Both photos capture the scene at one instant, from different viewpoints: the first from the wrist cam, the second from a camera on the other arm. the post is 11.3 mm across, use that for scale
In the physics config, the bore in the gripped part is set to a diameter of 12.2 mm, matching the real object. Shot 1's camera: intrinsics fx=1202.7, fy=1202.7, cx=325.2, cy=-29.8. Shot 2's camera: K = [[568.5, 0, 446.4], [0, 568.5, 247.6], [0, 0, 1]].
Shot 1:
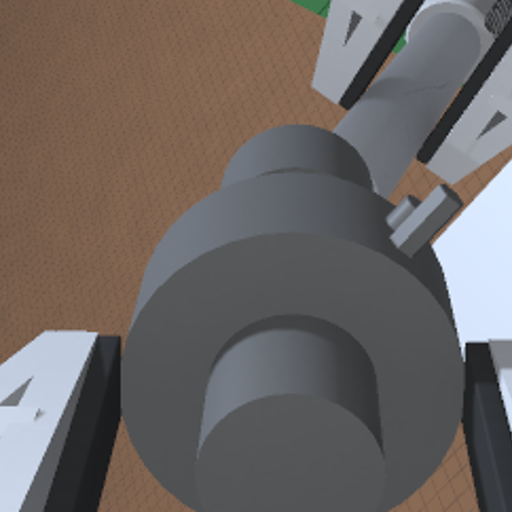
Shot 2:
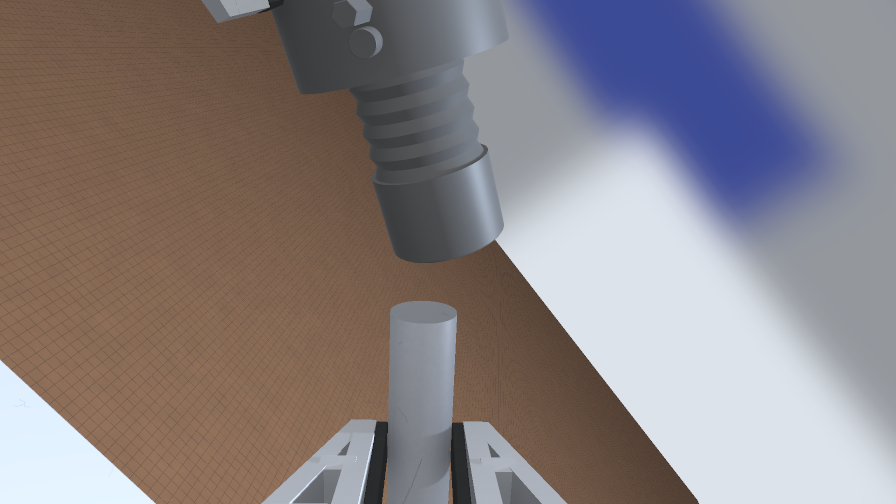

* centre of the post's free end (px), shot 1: [336, 195]
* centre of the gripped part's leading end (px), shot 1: [297, 194]
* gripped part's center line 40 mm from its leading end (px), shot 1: [292, 405]
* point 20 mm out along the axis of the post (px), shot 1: [281, 270]
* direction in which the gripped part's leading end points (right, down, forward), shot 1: [-0.01, -0.25, 0.97]
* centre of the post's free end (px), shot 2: [423, 311]
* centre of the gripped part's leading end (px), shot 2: [448, 236]
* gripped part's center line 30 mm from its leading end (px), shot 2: [395, 34]
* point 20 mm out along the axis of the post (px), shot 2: [427, 193]
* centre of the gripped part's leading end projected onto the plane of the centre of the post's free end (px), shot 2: [445, 324]
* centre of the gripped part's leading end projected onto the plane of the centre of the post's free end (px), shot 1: [335, 147]
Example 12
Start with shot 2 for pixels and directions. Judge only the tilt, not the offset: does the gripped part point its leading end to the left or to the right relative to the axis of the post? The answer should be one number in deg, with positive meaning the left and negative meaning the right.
-16.0
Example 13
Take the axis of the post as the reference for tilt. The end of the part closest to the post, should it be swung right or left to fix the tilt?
It should be swung left.
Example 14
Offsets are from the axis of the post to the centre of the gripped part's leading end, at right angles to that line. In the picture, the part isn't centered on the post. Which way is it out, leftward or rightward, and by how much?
Rightward, 3.6 mm
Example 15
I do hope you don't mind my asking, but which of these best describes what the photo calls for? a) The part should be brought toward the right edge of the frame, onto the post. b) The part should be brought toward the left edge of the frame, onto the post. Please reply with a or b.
b
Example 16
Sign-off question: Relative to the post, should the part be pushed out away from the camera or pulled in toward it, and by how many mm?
Out away from the camera, 5.5 mm
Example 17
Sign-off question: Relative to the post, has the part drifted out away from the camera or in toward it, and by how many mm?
In toward the camera, 5.5 mm
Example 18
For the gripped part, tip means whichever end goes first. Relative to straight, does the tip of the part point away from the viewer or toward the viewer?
away
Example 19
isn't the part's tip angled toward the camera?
no
